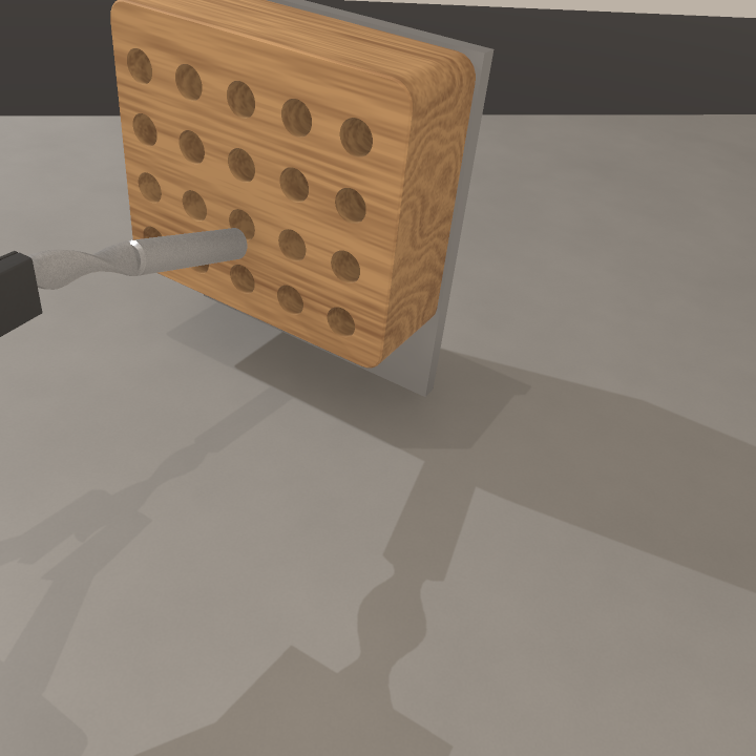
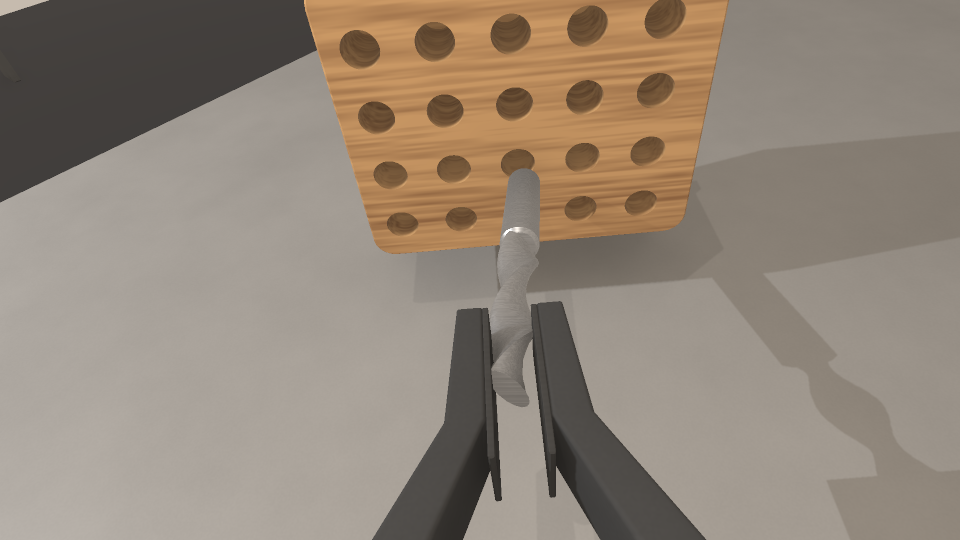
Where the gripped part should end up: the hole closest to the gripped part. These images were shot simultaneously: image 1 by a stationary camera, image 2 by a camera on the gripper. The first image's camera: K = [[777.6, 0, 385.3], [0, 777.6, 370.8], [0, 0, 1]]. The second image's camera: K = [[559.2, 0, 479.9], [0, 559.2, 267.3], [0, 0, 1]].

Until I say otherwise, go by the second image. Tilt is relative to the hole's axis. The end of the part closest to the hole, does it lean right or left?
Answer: It leans right.
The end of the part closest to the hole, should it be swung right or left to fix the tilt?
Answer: It should be swung left.
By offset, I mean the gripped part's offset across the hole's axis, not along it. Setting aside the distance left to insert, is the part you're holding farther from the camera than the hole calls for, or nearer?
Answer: Farther
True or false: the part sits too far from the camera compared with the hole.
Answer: True
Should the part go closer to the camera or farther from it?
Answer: Closer
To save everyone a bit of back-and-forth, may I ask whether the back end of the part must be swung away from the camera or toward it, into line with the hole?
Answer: Away
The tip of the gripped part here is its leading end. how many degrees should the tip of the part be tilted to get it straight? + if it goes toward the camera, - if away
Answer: +14°
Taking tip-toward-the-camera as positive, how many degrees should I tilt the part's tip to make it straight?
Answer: 14 degrees
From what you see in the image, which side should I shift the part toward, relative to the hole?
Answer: The left
